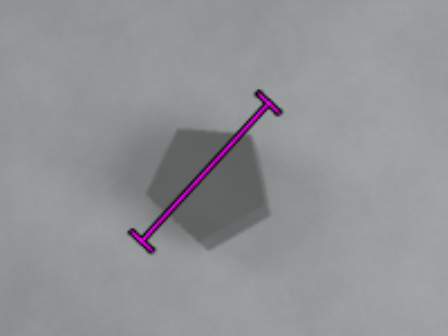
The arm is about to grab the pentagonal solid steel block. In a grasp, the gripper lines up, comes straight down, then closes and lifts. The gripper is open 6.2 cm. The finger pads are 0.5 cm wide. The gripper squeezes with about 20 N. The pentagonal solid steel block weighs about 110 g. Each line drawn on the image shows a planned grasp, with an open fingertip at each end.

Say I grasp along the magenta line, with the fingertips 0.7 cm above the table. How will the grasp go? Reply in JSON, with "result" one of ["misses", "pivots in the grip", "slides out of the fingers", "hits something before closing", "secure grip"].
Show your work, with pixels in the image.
Open fingertips: (141, 241) and (268, 103)
Way in: clear.
The fingers overlap it by 0.8 cm from their tips.
Width at the pads: 3.4 cm
Once gripped, the pads press on it about 20° from head-on.
Weight: about 110 g
Center of mass: (212, 186), 0.5 cm horizontally from the middle of where it's gripped
The pads can hold that.
Answer: {"result": "secure grip"}
